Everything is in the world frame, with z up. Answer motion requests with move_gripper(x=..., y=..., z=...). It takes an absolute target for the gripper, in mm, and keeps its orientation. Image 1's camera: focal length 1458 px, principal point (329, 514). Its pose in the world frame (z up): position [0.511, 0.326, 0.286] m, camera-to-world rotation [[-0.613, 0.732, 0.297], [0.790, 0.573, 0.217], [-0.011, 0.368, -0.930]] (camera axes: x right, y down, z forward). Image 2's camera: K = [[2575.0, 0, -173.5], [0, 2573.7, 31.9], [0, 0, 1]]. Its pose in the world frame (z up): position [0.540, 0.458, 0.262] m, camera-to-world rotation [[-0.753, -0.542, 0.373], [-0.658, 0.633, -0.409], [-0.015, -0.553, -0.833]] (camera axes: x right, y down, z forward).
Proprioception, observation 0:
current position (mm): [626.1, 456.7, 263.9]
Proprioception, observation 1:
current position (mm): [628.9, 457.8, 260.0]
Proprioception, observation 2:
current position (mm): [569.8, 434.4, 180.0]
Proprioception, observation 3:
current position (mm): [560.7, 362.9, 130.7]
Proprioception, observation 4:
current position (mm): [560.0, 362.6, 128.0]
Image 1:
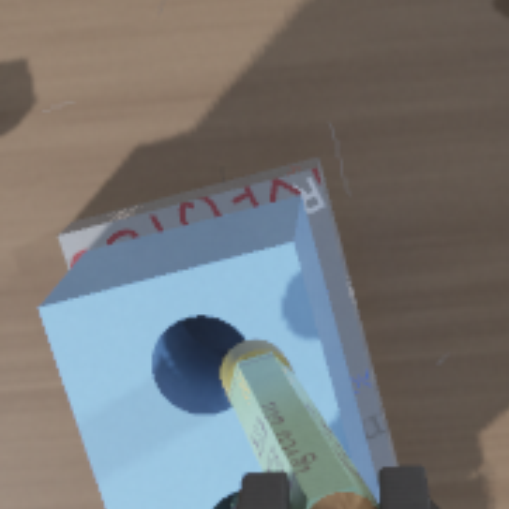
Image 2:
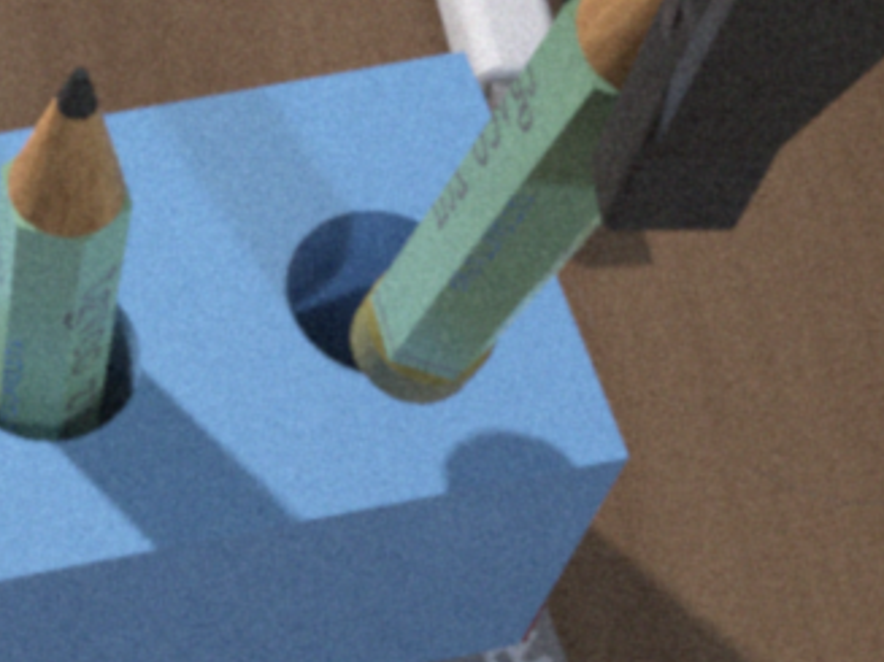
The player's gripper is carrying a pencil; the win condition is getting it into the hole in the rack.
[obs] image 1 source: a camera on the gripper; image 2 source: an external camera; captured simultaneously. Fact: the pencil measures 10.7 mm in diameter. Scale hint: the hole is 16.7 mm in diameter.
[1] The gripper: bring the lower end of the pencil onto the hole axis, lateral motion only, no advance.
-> move_gripper(x=566.2, y=356.4, z=128.0)
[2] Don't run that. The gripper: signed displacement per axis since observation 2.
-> [-9.8, -71.8, -52.0]
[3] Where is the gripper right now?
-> [560.0, 362.6, 128.0]
